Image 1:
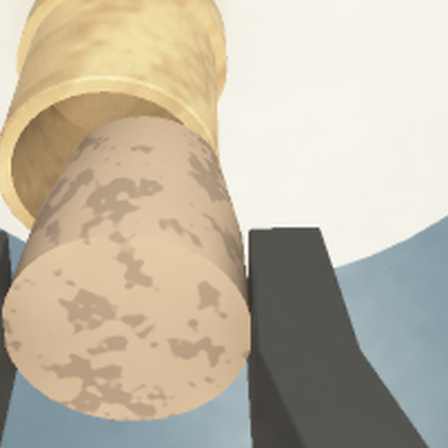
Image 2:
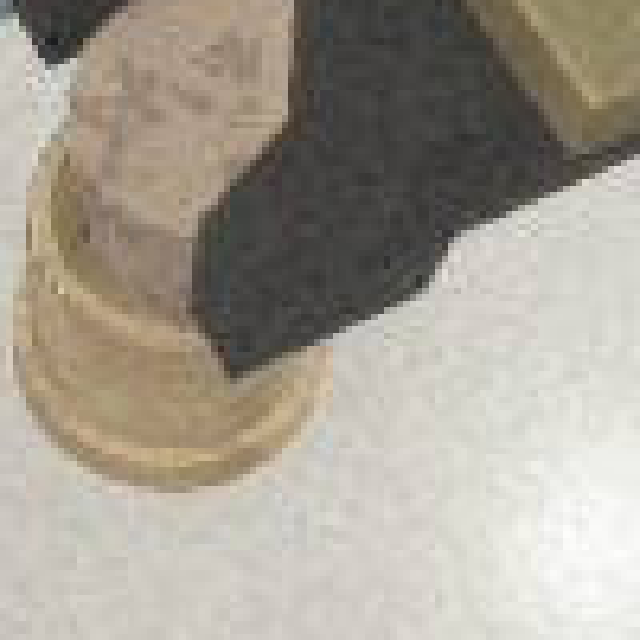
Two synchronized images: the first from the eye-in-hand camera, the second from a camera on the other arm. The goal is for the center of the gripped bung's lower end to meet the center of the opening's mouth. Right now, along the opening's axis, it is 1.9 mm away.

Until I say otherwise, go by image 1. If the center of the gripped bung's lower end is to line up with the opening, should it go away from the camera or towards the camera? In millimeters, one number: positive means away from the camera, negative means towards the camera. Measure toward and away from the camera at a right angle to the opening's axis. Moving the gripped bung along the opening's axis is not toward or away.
1.0

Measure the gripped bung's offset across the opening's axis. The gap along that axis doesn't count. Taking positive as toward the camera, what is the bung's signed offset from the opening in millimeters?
+1.0 mm

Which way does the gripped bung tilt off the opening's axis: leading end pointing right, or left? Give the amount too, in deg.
right, 2°

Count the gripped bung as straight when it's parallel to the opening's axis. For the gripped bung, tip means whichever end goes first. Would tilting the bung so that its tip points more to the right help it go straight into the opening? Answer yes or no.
no

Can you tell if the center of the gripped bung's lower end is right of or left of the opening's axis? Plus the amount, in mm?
right, 5.8 mm
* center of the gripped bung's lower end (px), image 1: [146, 179]
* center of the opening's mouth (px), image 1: [107, 172]
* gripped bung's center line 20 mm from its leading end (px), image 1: [130, 301]
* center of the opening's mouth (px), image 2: [183, 208]
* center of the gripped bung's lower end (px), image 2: [213, 241]
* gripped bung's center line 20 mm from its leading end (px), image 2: [222, 130]
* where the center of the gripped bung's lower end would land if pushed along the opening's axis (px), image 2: [212, 250]
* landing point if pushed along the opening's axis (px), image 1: [147, 170]

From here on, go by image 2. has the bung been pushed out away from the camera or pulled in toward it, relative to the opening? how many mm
pulled in toward the camera, 4.7 mm

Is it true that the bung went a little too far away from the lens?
No

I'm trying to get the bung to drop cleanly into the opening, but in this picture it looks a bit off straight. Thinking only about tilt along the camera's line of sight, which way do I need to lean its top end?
Toward the camera

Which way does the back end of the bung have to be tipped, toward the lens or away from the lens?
Toward the lens
